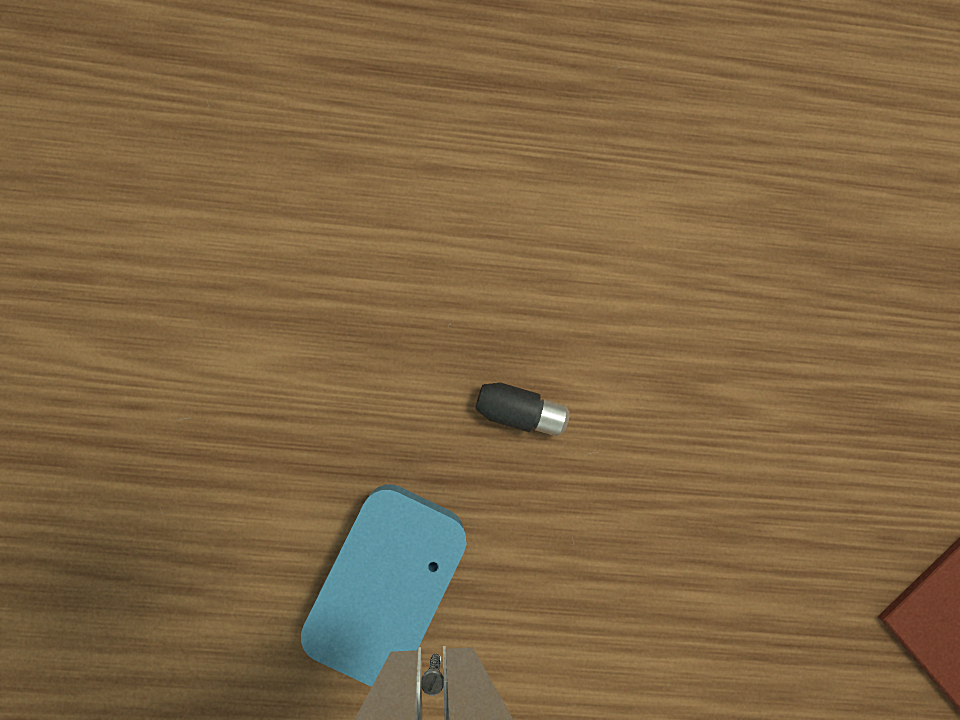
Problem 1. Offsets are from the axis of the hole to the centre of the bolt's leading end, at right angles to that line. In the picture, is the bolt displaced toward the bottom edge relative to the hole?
Yes

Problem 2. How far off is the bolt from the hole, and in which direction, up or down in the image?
5.3 mm down

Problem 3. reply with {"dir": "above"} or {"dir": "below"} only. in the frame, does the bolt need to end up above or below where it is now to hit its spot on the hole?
{"dir": "above"}

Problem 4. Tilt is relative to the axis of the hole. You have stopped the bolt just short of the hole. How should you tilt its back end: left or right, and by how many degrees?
Right, 3°

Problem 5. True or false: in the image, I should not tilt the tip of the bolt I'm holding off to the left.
False

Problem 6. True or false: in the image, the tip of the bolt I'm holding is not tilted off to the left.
True

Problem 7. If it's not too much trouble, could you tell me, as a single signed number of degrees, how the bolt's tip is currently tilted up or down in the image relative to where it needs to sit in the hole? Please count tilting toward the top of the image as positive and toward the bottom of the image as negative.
-6°

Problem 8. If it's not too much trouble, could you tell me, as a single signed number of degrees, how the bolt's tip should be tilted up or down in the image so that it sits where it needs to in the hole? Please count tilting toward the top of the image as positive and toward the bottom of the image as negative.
+6°

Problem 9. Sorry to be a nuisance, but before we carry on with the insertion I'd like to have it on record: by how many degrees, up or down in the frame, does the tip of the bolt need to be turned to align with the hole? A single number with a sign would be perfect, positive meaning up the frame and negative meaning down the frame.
+6°
